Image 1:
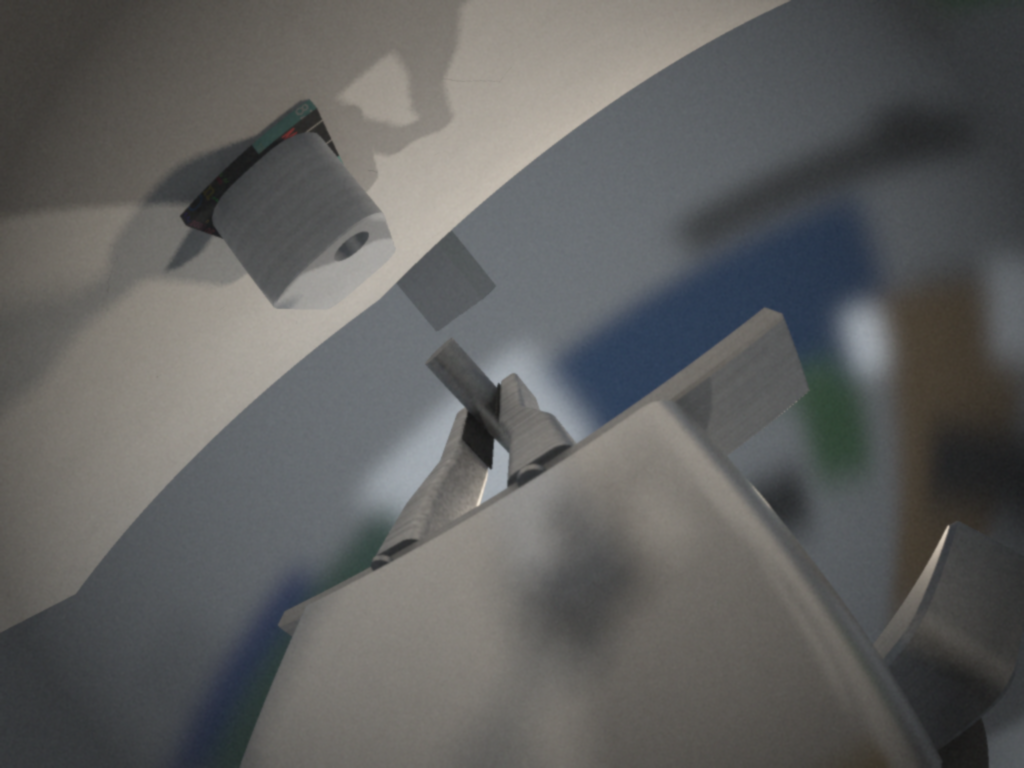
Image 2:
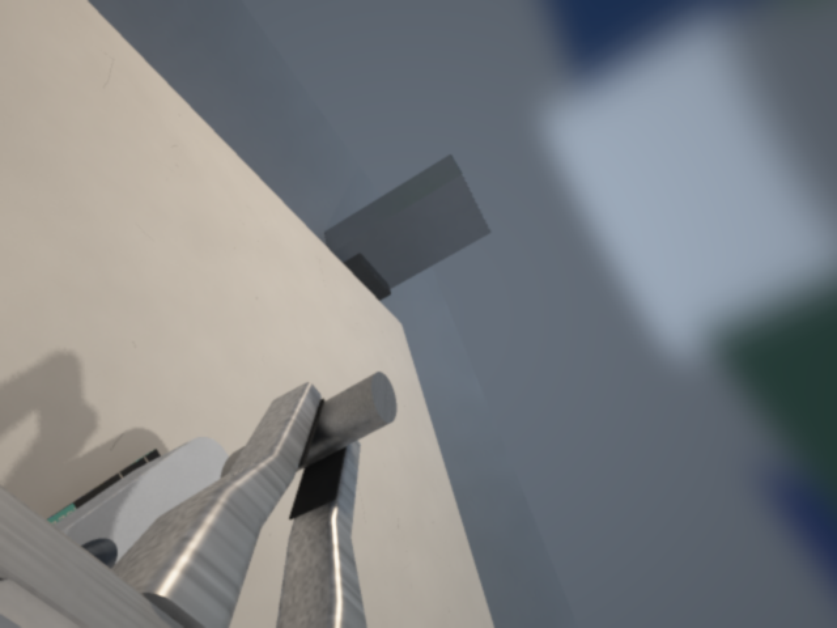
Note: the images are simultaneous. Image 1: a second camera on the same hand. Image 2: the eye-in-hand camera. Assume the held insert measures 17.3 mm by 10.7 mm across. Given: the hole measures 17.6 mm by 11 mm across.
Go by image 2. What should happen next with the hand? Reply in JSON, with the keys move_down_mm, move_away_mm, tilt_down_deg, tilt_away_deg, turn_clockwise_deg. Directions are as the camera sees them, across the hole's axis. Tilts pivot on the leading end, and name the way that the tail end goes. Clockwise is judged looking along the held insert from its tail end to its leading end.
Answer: {"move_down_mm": 4.2, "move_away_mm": -16.9, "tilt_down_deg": 2, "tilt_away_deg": 2, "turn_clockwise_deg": 16}

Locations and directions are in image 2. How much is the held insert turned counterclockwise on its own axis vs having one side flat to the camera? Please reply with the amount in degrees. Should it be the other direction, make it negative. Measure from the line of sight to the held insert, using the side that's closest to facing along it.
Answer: +28.4
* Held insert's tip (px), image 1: [438, 350]
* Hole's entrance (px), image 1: [351, 246]
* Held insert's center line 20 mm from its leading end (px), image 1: [482, 398]
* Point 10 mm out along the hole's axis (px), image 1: [375, 276]
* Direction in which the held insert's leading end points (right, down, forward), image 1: [-0.64, -0.72, -0.25]
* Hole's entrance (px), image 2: [87, 567]
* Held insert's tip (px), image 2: [238, 474]
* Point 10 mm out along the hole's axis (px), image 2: [116, 553]
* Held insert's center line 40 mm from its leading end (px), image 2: [357, 410]
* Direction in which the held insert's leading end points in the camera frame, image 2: [-0.84, 0.49, 0.25]
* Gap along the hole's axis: 36.9 mm
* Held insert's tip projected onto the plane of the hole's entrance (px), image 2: [139, 524]
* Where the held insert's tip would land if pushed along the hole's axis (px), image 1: [360, 256]

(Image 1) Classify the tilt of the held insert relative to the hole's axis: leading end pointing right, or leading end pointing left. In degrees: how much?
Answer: Left, 2.0 degrees

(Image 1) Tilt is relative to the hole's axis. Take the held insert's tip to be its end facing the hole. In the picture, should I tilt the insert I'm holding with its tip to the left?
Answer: No

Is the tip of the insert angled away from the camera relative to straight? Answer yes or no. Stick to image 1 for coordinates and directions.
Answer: yes

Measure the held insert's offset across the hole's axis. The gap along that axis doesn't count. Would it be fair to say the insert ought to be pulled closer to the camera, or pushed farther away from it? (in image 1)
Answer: pulled
